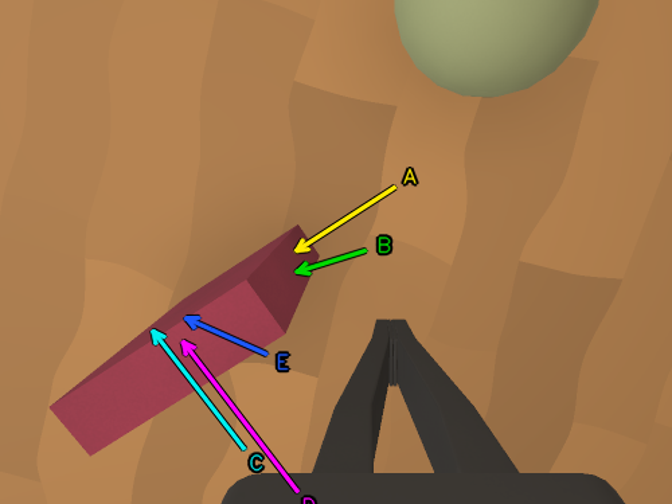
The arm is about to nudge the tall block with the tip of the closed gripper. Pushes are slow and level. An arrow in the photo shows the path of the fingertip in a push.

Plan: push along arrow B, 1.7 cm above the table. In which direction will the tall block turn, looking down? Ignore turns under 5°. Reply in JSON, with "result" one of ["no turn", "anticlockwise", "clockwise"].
{"result": "no turn"}
